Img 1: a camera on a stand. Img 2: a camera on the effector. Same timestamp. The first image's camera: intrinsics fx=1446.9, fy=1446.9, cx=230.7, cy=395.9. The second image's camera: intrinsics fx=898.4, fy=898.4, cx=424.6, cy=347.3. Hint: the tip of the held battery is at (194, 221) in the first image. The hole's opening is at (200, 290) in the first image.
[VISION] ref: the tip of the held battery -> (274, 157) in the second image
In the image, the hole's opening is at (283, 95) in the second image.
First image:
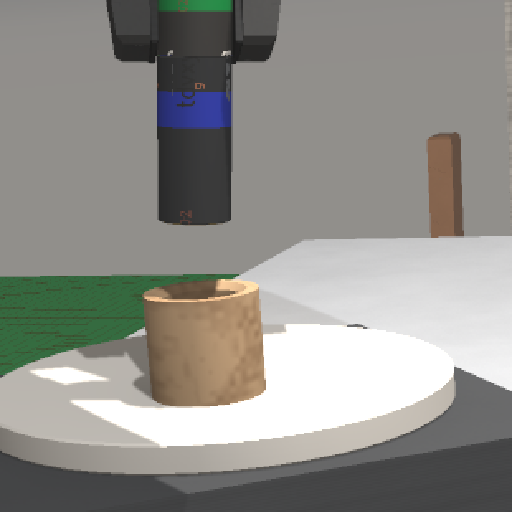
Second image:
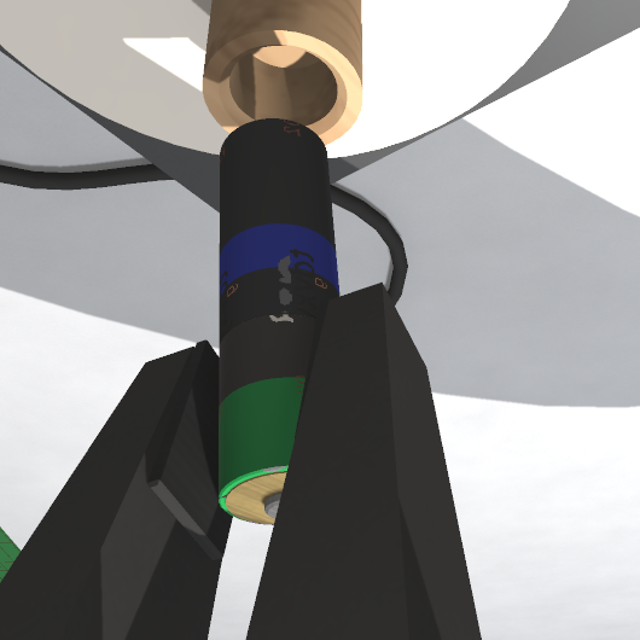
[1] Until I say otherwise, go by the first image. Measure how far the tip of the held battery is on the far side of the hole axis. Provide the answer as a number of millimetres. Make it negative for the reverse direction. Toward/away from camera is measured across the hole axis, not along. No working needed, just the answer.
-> +2
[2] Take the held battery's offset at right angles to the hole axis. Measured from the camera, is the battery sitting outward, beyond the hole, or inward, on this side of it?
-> Outward
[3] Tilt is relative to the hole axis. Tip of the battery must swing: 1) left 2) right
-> 2
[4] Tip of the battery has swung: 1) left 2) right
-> 1
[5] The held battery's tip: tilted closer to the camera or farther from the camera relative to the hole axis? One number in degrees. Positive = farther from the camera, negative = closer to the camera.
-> -0.4
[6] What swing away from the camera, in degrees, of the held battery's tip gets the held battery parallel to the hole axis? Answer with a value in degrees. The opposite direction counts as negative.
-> +0.4
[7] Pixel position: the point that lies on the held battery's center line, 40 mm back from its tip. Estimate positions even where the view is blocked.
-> (194, 7)
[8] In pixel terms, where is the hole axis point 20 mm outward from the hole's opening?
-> (192, 188)
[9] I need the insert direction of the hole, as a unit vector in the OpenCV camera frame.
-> [0.08, 0.96, 0.25]
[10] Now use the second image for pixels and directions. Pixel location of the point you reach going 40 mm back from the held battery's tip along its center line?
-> (285, 416)
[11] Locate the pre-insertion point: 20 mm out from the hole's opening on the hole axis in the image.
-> (278, 202)
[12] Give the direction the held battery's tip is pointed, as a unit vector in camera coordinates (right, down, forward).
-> [-0.12, -0.83, 0.55]
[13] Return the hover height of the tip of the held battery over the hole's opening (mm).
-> 13 mm
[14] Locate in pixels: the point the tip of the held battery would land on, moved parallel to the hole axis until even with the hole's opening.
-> (278, 87)
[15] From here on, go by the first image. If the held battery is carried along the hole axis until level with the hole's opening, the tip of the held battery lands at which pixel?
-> (200, 289)
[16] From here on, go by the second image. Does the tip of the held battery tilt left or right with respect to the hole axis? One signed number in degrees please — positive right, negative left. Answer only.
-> -4.0
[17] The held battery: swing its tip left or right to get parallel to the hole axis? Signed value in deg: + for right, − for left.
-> +4.0
